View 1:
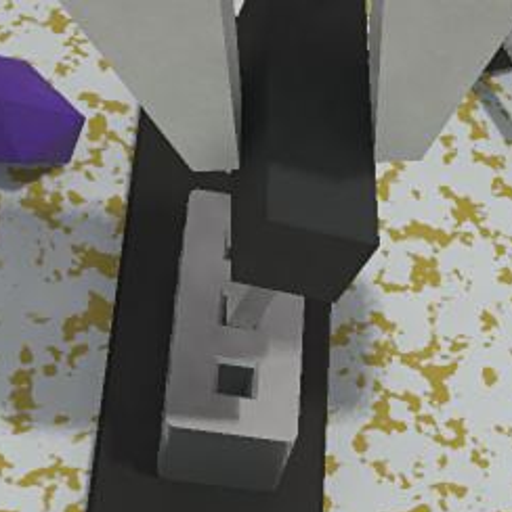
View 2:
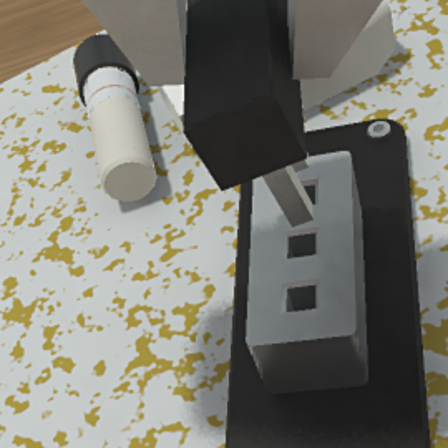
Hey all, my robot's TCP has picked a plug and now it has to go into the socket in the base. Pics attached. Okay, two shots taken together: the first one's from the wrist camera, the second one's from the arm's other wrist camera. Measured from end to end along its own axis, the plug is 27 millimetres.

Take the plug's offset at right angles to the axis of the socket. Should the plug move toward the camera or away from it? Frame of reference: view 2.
toward
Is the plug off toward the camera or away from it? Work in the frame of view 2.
away
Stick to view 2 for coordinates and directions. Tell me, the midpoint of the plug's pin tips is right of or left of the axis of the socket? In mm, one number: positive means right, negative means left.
3.1
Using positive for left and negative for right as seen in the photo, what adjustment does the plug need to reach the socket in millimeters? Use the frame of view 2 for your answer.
+3.1 mm
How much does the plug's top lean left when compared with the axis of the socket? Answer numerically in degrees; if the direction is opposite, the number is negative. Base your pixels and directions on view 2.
10.5
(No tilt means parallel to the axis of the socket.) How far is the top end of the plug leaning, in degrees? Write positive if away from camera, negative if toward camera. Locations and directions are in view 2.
+4.0°
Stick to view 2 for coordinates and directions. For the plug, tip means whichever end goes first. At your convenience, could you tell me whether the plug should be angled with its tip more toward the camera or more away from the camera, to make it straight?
Away
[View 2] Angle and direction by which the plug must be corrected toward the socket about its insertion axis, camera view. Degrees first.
4.5° clockwise
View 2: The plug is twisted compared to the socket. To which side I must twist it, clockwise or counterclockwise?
Clockwise
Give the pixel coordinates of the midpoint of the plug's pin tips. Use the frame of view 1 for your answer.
(239, 237)
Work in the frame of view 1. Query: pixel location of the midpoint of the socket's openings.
(241, 309)
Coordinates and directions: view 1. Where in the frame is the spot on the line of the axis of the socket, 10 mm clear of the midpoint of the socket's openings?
(251, 267)
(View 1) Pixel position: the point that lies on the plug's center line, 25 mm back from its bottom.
(312, 108)
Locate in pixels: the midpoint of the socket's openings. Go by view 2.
(300, 243)
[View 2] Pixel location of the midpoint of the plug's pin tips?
(297, 163)
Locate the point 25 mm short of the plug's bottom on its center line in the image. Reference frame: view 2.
(232, 41)
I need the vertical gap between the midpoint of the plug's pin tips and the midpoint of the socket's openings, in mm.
17.6 mm
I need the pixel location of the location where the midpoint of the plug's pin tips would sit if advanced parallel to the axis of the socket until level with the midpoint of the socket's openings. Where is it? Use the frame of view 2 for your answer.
(316, 234)
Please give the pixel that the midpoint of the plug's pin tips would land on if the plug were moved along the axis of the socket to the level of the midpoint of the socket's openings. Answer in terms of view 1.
(221, 315)
